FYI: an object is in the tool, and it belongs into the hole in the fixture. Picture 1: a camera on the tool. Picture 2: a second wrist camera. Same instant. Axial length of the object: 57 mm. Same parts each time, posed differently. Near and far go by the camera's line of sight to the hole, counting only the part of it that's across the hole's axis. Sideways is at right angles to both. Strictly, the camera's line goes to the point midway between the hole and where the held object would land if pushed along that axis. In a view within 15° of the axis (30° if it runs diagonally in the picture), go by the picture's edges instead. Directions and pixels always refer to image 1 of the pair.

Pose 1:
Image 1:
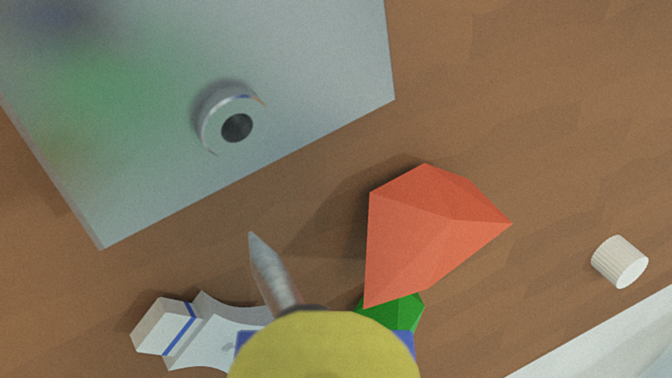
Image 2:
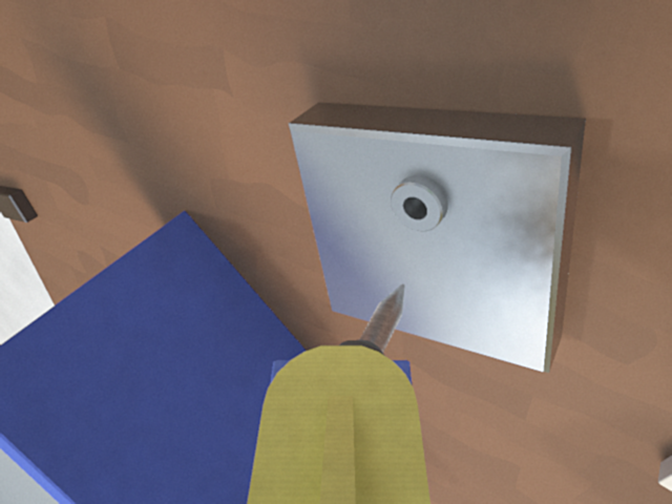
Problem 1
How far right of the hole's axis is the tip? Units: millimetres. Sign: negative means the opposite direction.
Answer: -7
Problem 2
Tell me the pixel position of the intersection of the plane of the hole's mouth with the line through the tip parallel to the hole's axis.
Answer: (191, 144)

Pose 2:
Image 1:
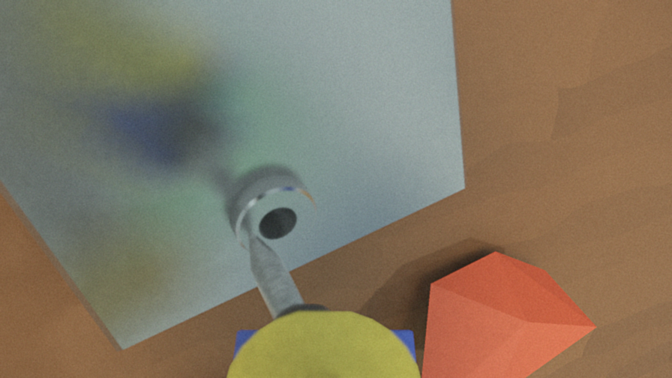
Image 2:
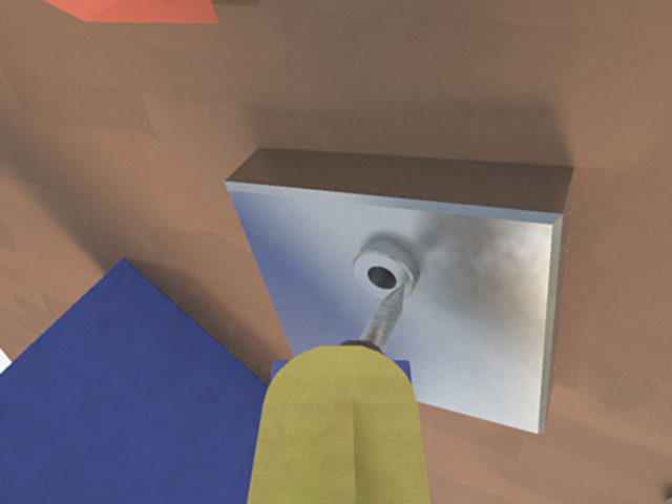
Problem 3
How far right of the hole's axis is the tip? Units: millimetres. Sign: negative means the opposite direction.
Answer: -4
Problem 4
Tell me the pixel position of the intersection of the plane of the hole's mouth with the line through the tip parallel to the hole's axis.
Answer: (249, 232)
